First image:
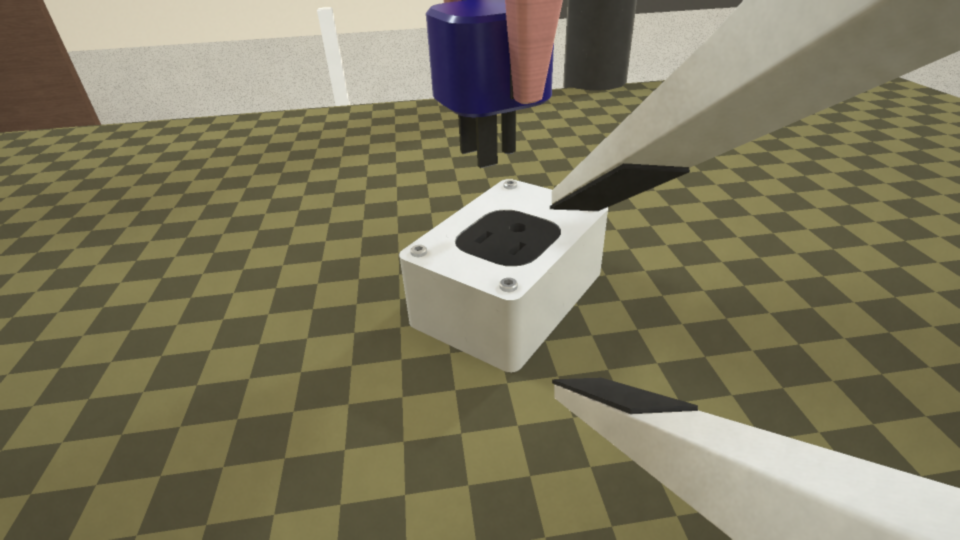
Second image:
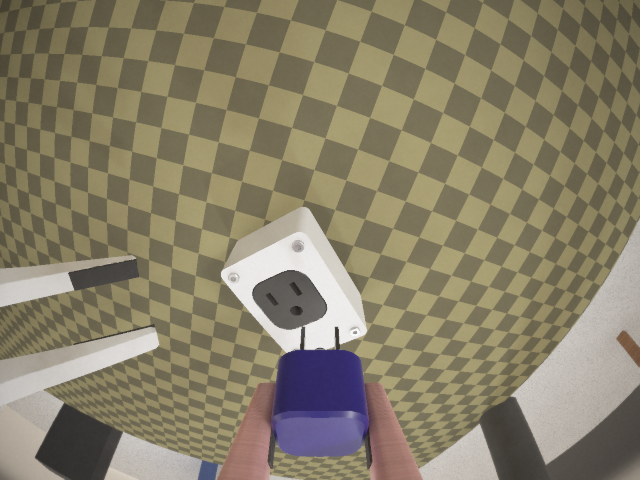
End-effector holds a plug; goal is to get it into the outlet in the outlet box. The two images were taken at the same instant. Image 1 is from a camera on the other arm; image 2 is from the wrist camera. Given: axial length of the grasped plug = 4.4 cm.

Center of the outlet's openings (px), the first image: [508, 235]
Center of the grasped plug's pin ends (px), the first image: [492, 155]
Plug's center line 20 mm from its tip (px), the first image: [491, 92]
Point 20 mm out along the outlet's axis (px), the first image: [508, 179]
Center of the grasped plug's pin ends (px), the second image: [320, 340]
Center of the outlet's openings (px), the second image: [289, 302]
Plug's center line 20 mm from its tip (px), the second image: [320, 380]
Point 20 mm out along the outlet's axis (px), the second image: [285, 333]
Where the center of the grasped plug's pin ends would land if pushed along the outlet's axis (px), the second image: [320, 305]
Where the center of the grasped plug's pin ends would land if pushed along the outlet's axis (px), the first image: [494, 215]
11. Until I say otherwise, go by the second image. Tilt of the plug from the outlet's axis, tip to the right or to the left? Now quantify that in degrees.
0 degrees
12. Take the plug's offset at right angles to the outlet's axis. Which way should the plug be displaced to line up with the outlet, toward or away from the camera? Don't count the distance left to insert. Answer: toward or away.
toward
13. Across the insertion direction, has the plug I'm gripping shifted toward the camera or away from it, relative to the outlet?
It has shifted away from the camera.
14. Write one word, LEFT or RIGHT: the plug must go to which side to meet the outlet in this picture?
LEFT
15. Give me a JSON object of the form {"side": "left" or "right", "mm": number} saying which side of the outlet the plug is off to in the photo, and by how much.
{"side": "right", "mm": 14}
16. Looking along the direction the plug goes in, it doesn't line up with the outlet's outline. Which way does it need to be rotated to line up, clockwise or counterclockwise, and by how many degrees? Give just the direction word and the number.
counterclockwise 29
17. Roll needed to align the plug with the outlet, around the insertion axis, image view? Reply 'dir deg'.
ccw 29
